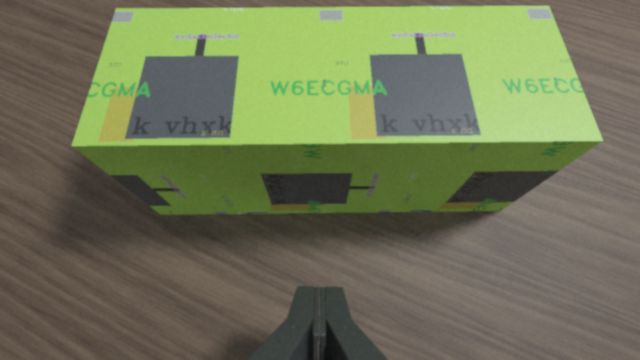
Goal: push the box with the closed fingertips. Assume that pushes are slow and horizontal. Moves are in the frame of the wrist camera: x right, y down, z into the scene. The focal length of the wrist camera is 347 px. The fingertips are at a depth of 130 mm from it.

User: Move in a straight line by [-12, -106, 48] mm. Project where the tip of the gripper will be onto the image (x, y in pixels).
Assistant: [296, 69]

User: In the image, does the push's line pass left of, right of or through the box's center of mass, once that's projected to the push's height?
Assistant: Left of it

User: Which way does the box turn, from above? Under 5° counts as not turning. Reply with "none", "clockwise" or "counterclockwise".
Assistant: clockwise
